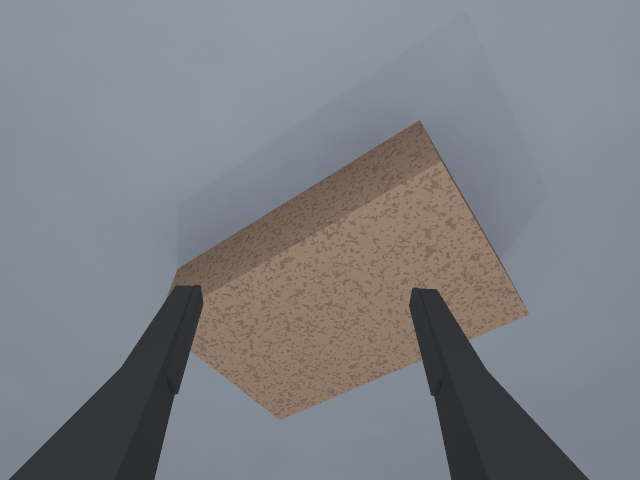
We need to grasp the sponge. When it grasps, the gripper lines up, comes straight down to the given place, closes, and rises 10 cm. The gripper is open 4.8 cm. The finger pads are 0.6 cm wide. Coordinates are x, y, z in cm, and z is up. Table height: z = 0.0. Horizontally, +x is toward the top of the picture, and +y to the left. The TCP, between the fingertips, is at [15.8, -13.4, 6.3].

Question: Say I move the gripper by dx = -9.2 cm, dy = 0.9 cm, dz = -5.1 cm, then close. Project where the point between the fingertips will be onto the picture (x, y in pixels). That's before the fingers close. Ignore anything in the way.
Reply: [291, 371]

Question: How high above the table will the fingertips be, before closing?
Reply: 1.2 cm

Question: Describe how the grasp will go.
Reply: It slips out as the fingers close.
